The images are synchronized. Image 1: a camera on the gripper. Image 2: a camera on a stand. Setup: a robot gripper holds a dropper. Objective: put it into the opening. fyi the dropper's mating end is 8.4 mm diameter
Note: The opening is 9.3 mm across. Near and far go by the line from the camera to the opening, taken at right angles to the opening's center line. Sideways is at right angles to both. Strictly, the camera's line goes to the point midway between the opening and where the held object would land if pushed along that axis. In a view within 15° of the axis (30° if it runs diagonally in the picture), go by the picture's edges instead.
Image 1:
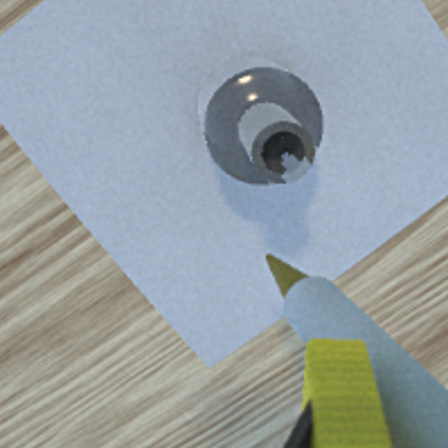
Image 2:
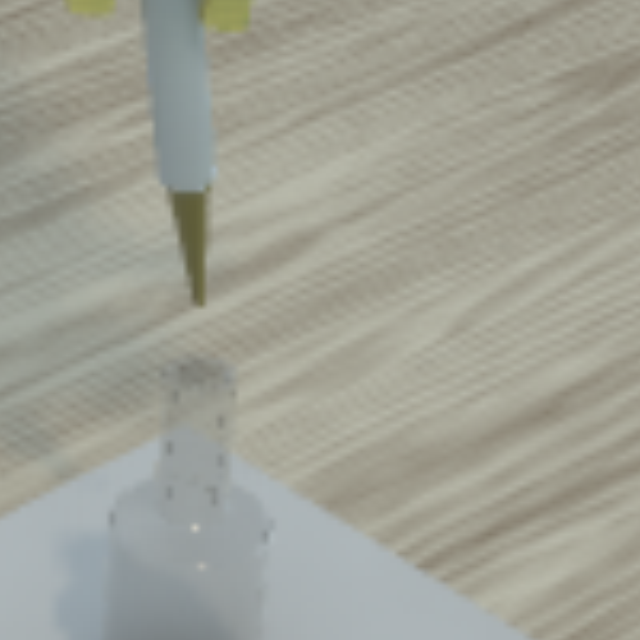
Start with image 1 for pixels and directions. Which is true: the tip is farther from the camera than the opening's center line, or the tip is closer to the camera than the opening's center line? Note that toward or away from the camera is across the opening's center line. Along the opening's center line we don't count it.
Farther
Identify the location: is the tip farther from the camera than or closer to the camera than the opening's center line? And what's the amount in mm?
Farther, 19 mm
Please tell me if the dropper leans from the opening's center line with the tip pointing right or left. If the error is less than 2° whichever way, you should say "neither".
Left
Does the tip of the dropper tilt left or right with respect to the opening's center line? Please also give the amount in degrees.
Left, 8°
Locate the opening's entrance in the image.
[283, 152]
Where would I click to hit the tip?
[268, 257]
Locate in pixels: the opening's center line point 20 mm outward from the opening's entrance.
[299, 174]
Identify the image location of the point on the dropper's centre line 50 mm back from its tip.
[354, 349]
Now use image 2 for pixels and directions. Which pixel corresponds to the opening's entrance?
[200, 374]
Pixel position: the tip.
[199, 305]
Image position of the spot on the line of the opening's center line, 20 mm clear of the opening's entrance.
[207, 280]
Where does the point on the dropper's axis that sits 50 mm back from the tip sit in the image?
[178, 77]
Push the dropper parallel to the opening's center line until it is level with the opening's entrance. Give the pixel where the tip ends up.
[199, 307]
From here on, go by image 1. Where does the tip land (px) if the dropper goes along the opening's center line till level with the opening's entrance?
[268, 256]
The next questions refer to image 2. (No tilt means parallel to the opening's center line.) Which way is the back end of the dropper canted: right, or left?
It's canted left.
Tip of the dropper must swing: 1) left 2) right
1
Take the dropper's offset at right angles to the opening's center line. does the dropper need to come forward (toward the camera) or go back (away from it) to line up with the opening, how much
forward, 23 mm
